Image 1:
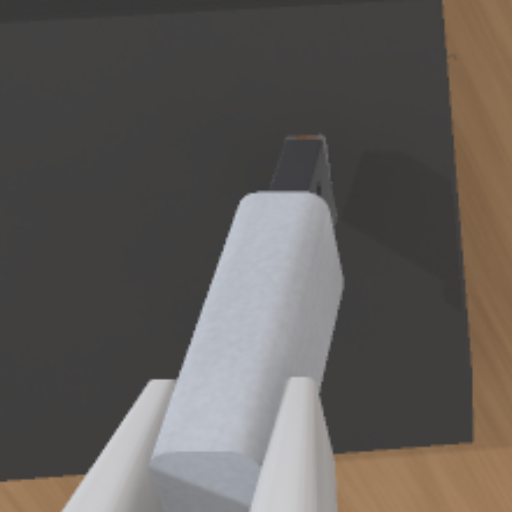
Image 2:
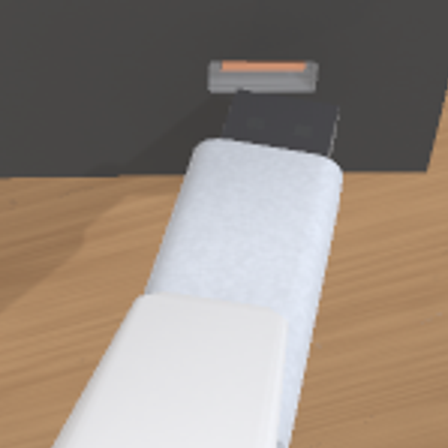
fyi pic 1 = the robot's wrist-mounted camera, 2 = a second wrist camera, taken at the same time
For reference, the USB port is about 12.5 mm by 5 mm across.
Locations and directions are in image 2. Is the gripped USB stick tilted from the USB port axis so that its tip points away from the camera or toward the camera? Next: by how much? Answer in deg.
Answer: Away, 8 deg

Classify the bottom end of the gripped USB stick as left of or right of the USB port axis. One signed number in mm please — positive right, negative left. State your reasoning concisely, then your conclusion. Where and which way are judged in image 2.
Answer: Tip at [286, 110], USB port at [263, 76]
Gap along the axis ≈ 4.6 mm
Pushed straight in, it lands at [283, 82]
Its miss has a component of 19.3 px right
Scale that way ≈ 8.6 px/mm
Offset = 19.3 / 8.6 = 2.2 mm
=> 2.2

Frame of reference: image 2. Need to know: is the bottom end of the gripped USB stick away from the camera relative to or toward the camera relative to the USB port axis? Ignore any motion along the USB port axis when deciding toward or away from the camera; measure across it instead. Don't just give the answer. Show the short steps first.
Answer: Image 2: tip at [286, 110], USB port at [263, 76]
Image 1: tip at [312, 177], USB port at [310, 181]
Let g be the gap along the axis, d the offset away from image 2's camera, and s the offset to the right in image 2
s ≈ 2.2 mm
In image 2 it looks 4.2 mm out along the axis: 0.71 g + 0.71 d - 0.01 s = 4.2
In image 1 it looks 0.1 mm across the axis (right is positive): 0.88 d - 0.48 s = 0.1
Solving: g = 4.6 mm, d = 1.3 mm
=> Away
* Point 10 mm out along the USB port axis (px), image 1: [301, 215]
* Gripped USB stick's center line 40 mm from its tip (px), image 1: [238, 435]
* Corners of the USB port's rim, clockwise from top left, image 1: [284, 136], [325, 134], [336, 224], [296, 227]
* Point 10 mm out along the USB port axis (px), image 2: [269, 139]
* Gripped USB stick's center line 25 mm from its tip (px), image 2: [244, 263]
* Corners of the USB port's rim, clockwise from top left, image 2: [209, 60], [319, 62], [314, 92], [207, 91]
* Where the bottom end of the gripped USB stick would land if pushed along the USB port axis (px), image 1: [316, 163]
